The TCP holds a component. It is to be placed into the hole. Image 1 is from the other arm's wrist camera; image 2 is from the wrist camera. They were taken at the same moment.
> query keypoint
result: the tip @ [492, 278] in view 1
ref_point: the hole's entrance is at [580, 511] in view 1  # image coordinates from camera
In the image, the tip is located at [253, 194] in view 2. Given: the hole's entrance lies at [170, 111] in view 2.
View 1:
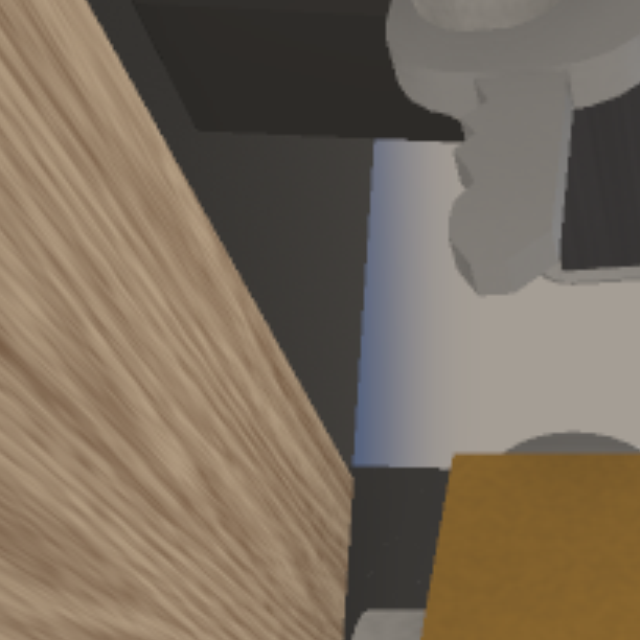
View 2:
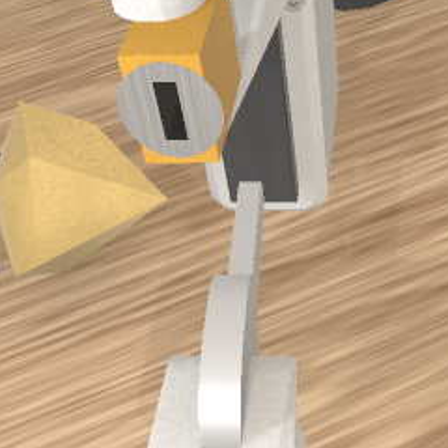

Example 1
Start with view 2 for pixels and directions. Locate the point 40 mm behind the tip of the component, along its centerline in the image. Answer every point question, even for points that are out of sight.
[227, 445]
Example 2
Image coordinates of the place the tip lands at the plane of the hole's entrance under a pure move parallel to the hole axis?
[262, 148]
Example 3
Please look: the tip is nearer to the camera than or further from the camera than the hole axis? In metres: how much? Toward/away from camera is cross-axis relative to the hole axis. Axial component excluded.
Further, 0.0009 m
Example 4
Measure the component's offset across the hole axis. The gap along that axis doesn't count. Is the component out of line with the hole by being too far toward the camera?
No
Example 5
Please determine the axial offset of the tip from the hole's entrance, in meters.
0.0103 m
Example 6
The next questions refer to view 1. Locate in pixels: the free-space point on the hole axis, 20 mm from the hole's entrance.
[595, 331]
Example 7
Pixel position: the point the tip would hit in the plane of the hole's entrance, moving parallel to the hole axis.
[475, 376]
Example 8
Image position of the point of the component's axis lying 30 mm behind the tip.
[525, 37]
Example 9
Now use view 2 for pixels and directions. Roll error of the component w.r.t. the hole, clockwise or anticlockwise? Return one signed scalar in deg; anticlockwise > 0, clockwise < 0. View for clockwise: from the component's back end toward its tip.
-5
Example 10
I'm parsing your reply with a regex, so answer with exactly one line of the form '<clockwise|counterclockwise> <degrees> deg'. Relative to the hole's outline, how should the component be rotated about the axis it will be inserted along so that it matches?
counterclockwise 5 deg
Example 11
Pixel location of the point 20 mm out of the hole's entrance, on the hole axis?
[138, 205]
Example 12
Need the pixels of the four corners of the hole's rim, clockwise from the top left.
[152, 82], [176, 82], [188, 139], [166, 140]
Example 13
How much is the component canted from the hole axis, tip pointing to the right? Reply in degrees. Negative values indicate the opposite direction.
-3
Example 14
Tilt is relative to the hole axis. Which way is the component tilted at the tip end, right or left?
Left
